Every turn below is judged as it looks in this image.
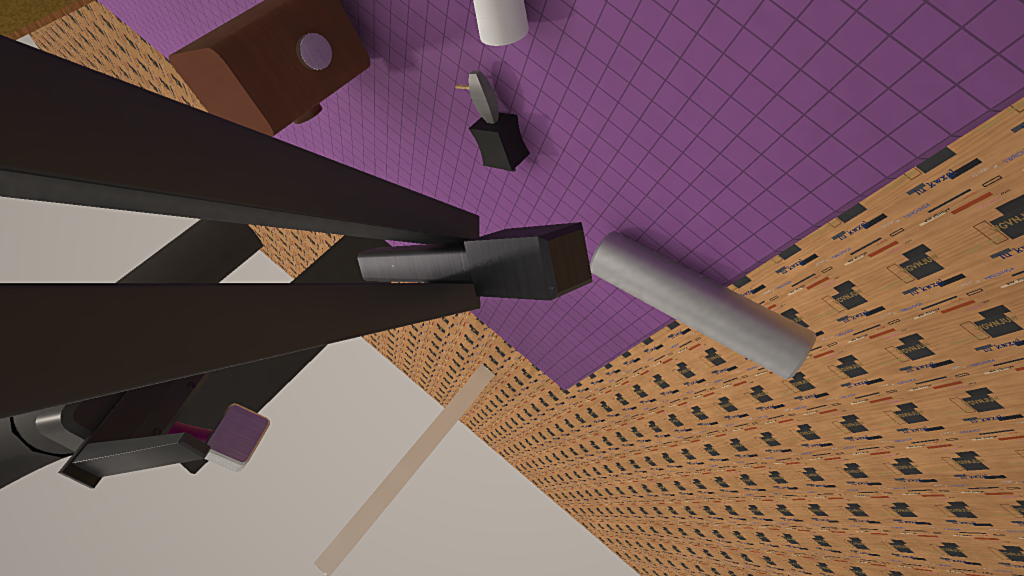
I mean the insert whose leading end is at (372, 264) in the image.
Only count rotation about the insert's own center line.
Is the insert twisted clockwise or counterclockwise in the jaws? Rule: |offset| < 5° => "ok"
counterclockwise
